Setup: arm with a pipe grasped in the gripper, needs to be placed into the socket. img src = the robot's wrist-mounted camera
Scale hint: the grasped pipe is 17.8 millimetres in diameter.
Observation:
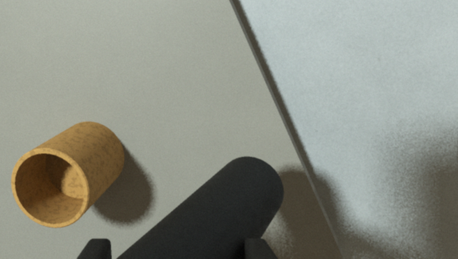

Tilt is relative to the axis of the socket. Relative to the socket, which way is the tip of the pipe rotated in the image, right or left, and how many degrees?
Right, 14 degrees
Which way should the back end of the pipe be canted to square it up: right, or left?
It should be canted right.
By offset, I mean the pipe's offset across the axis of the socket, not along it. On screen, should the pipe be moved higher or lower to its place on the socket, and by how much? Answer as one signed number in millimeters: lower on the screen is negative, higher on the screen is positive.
-6.5 mm
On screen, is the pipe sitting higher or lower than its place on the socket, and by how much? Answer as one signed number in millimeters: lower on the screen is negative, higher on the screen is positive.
+6.5 mm
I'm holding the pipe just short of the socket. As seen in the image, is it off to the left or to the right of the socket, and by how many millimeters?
To the right, 60.0 mm
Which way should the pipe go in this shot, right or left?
It should go left.
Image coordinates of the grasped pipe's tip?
[250, 188]
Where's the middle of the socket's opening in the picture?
[48, 189]
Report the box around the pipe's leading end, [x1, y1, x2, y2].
[219, 156, 283, 220]
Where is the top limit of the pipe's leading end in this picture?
[251, 156]
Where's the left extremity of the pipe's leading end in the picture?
[219, 183]
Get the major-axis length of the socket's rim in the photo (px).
75 px
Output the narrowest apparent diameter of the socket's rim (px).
64 px
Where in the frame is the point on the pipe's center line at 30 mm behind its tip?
[207, 238]
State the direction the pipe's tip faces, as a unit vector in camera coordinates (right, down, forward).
[0.44, -0.17, 0.88]
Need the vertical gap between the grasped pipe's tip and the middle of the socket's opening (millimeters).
2.3 mm
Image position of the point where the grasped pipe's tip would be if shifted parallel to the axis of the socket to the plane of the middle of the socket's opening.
[250, 185]
